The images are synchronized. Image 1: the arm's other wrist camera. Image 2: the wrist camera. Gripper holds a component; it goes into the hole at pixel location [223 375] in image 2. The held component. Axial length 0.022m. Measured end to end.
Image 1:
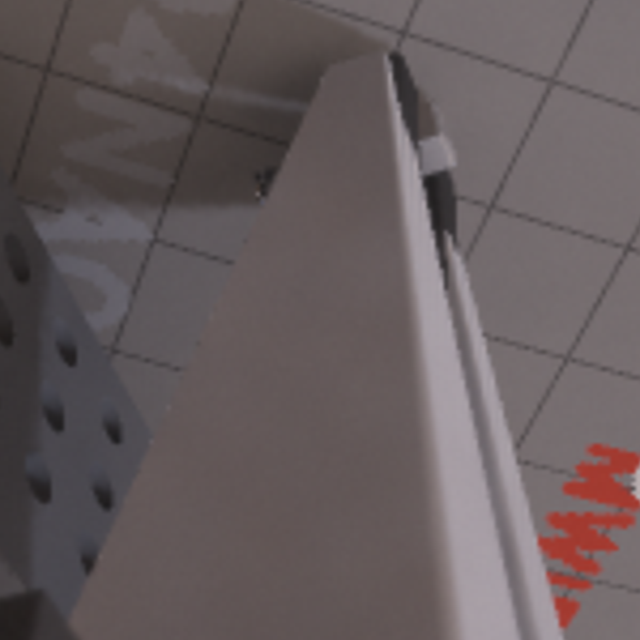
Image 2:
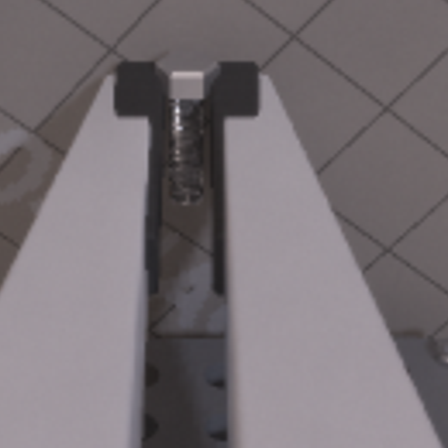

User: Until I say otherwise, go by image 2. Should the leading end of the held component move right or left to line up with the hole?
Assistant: right
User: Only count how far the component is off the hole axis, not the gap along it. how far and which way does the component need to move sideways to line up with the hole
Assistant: 5.7 mm right
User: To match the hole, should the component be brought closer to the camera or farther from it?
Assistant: Closer
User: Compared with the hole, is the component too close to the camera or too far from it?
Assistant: Too far
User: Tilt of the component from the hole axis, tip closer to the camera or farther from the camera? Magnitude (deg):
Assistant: closer, 2.4°
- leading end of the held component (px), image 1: [260, 192]
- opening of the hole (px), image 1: [65, 342]
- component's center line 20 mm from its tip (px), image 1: [425, 138]
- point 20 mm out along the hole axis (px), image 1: [224, 295]
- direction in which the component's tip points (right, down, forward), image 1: [-0.94, 0.32, 0.09]
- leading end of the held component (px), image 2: [186, 197]
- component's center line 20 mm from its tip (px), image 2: [187, 76]
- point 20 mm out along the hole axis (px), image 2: [225, 271]
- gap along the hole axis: 26.3 mm
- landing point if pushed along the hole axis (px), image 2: [186, 334]
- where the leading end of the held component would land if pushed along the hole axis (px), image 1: [55, 257]
